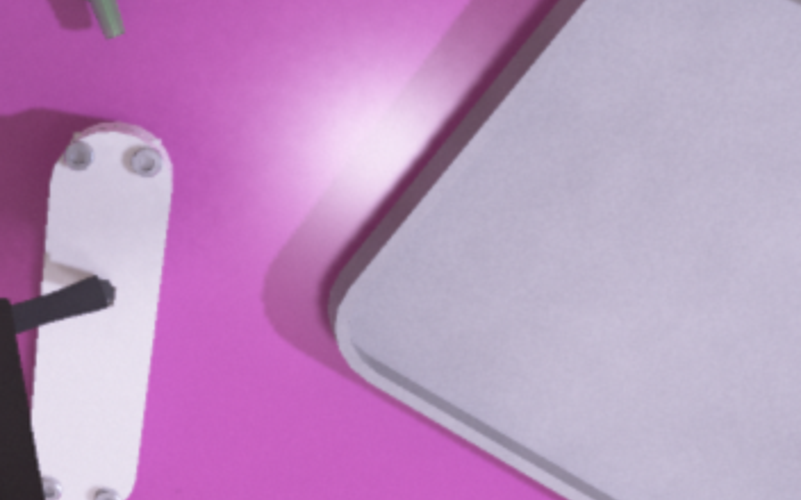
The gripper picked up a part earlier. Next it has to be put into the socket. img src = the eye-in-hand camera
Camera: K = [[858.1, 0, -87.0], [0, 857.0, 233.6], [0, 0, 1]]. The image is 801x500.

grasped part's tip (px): (108, 289)
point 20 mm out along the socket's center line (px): (99, 332)
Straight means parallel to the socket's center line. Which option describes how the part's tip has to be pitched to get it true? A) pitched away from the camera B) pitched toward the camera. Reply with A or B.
B
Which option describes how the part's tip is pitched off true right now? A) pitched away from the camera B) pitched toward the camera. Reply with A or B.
A
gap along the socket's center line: 2.9 mm
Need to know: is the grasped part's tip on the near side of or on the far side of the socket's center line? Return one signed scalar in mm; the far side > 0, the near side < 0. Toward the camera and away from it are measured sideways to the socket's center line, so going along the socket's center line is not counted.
-2.6
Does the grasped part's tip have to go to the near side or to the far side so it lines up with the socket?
far side
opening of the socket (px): (108, 295)
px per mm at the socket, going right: 4.7
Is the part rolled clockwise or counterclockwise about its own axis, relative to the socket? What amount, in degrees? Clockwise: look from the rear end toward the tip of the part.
30° counterclockwise
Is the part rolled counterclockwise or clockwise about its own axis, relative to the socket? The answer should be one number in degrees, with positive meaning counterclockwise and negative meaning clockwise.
30
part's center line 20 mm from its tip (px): (67, 302)
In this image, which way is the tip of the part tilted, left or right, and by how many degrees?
Right, 21 degrees
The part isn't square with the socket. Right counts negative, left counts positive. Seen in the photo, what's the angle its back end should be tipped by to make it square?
-21°
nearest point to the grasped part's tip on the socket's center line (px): (107, 300)
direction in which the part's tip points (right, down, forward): [0.59, -0.08, 0.81]
